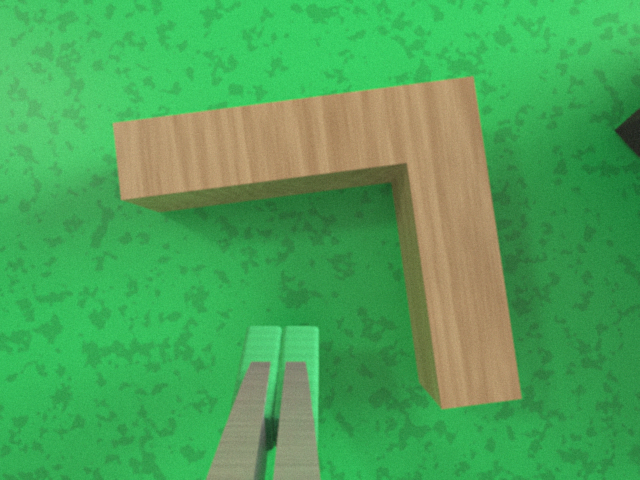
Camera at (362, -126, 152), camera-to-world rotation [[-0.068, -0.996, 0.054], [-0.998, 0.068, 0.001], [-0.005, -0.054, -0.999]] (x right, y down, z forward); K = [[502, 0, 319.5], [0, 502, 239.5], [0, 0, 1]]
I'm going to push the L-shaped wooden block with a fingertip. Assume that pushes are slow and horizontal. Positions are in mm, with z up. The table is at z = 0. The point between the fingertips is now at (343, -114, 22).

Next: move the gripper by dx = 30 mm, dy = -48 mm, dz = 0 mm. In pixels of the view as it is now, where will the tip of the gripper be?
(461, 213)

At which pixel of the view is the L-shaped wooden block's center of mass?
(359, 201)

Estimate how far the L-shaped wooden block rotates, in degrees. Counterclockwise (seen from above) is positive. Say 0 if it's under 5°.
23

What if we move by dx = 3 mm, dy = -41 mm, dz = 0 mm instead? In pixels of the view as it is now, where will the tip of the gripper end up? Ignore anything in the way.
(443, 320)
